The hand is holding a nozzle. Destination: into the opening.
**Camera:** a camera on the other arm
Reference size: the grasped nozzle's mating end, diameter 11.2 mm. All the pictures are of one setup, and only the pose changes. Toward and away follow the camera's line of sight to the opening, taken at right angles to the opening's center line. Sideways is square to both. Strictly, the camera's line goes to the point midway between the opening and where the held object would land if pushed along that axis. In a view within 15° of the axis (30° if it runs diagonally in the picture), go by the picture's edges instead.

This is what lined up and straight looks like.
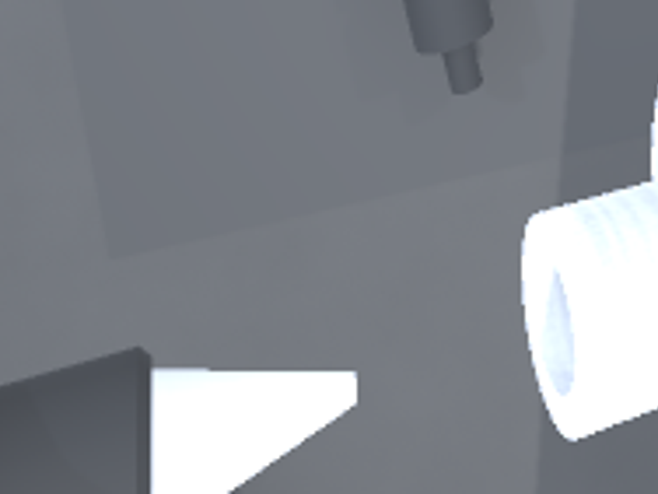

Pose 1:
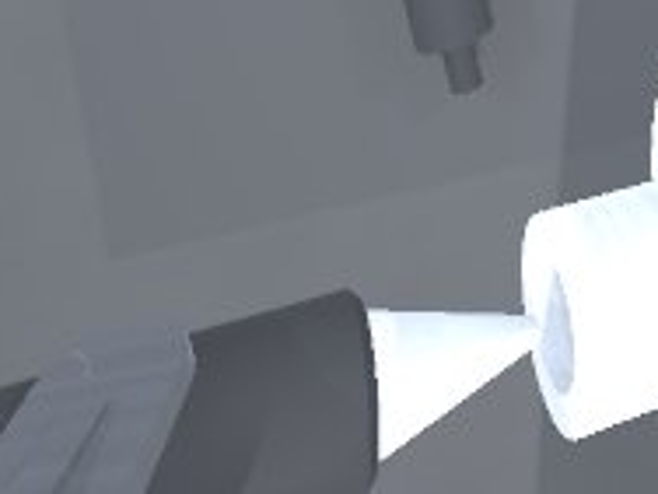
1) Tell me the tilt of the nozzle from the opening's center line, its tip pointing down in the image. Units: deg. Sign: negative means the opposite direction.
0

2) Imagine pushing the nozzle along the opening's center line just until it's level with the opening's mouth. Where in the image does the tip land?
(552, 323)

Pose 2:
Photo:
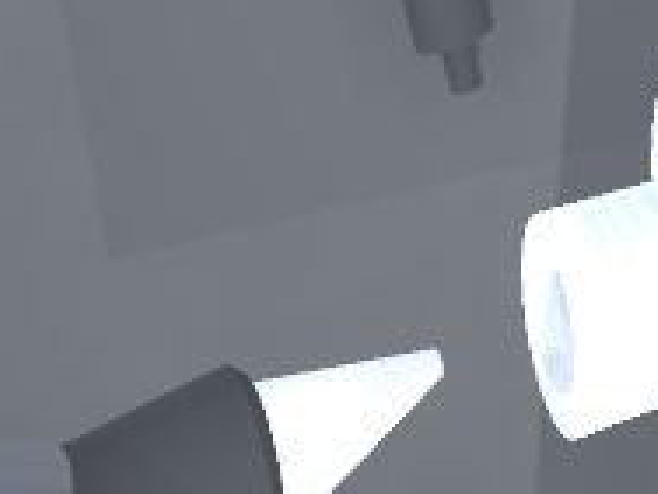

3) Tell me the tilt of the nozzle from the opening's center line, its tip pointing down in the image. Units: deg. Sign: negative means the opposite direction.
-10

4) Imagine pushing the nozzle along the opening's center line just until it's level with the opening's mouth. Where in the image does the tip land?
(553, 324)

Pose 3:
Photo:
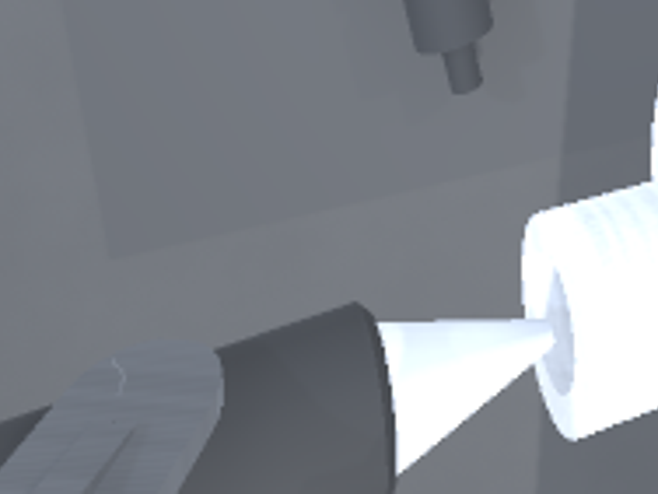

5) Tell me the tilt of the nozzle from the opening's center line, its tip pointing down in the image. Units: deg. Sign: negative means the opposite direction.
-2

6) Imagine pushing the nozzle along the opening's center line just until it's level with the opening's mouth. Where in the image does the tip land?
(559, 329)

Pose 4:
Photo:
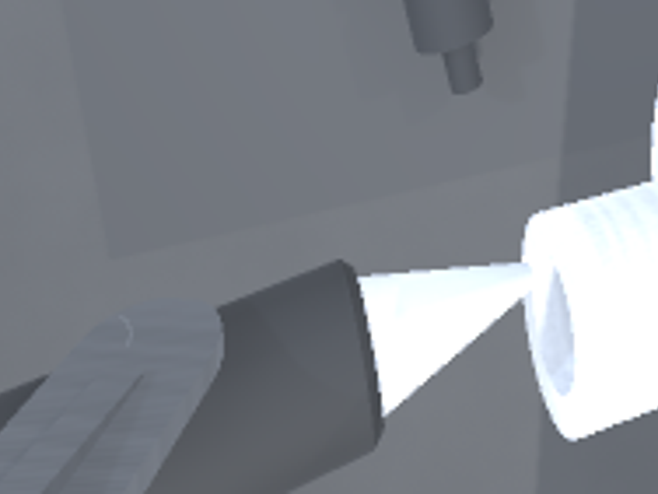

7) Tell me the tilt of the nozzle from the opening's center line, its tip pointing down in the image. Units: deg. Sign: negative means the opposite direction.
-6

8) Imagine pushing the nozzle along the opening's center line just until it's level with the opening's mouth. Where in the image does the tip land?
(539, 271)

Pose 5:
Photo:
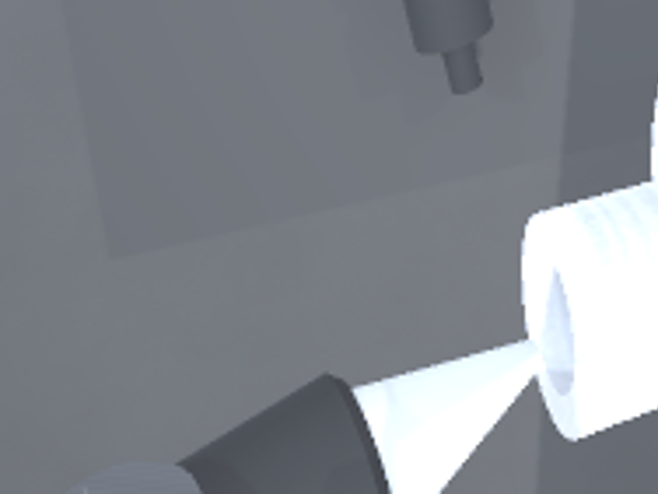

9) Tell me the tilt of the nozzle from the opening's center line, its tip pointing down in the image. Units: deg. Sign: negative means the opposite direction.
-14

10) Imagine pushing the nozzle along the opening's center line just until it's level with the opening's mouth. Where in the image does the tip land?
(568, 341)

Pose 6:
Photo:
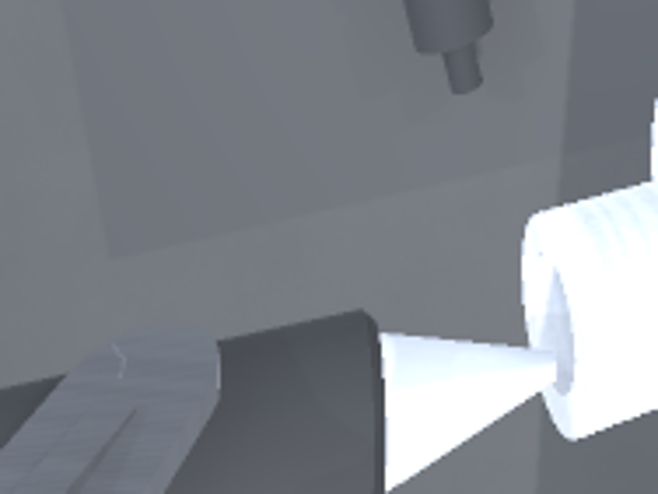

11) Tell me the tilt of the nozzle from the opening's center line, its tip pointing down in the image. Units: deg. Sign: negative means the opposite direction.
4

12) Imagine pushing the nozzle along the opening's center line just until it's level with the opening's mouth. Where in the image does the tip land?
(566, 360)

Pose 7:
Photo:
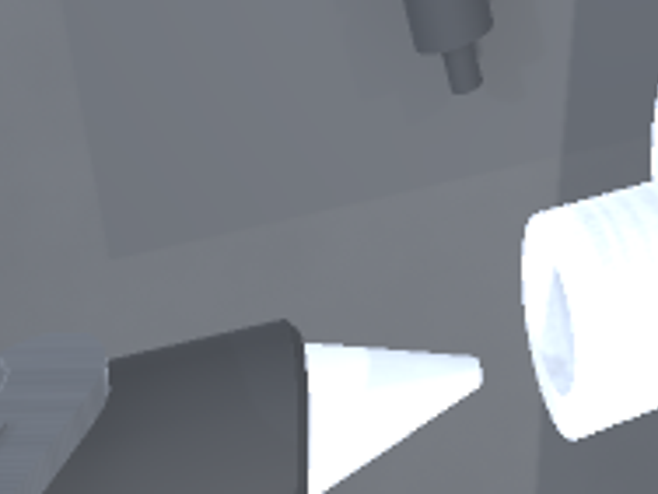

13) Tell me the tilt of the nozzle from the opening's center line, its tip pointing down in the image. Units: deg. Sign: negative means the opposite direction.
3

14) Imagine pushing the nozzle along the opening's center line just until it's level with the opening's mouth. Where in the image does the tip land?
(552, 345)
